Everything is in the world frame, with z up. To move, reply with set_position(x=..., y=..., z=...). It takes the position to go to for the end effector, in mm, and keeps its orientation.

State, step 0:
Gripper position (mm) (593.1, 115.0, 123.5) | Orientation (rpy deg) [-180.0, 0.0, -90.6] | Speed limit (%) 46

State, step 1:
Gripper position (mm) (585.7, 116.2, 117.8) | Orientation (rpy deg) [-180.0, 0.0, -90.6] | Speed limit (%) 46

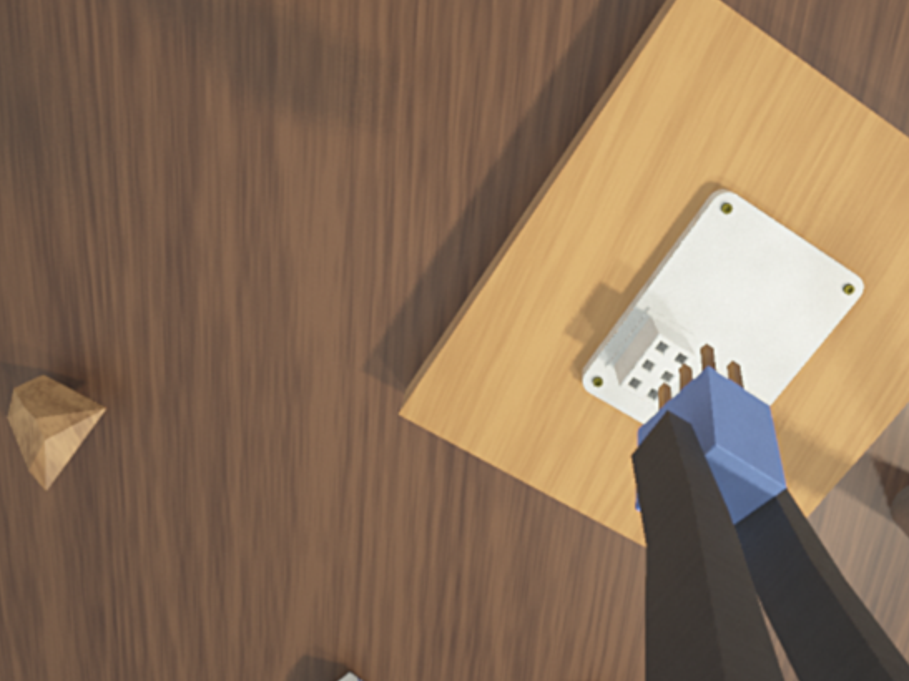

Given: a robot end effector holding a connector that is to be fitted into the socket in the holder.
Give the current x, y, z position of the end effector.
(585.7, 116.2, 117.8)
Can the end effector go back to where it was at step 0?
set_position(x=593.1, y=115.0, z=123.5)
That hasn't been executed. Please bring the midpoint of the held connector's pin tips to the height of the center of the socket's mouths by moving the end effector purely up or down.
set_position(x=585.7, y=116.2, z=60.4)
